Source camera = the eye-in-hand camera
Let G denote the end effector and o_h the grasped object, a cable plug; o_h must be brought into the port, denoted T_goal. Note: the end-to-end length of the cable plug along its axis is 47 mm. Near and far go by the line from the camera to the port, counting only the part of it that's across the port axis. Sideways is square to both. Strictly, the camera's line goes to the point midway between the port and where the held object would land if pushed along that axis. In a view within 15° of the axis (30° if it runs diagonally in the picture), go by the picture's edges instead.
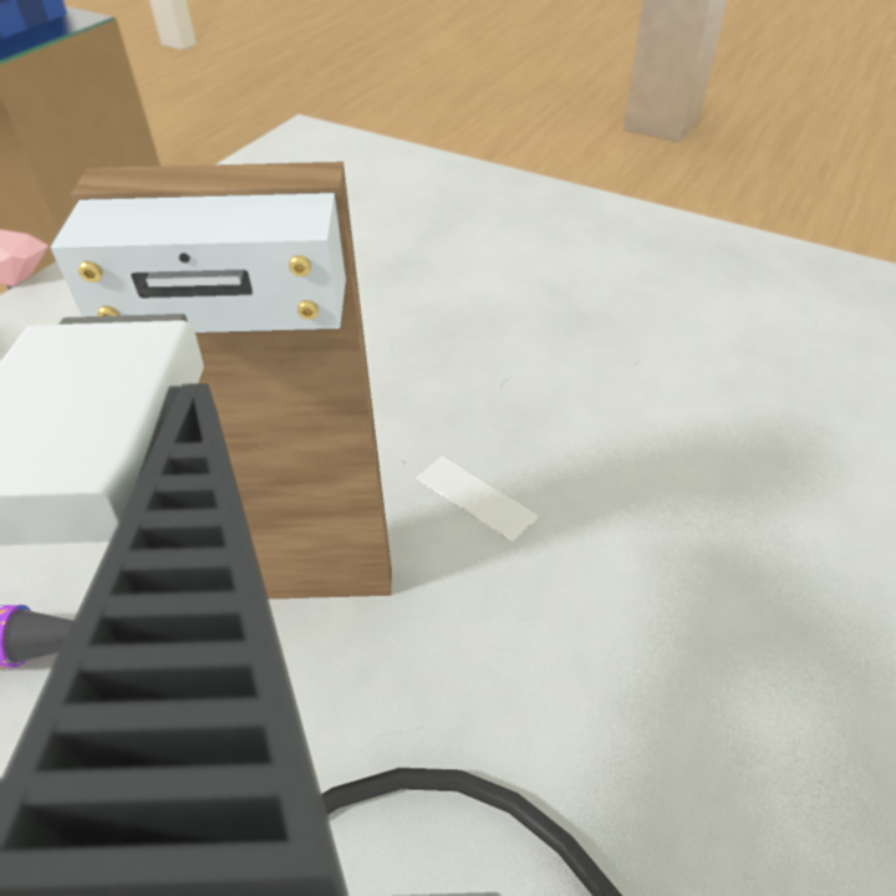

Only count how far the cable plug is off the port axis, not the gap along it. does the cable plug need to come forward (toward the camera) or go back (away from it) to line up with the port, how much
forward, 4.6 mm

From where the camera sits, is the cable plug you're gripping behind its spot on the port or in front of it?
Behind

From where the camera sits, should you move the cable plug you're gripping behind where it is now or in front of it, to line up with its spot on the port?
In front

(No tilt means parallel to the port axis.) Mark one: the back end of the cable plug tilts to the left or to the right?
left

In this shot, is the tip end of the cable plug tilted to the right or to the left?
It's tilted to the right.

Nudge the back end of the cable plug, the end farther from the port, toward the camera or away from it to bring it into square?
Away from it

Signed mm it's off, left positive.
7.3 mm

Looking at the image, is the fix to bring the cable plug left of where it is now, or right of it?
The fix is to bring it right.

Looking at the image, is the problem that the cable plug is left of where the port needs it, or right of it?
It's left of it.
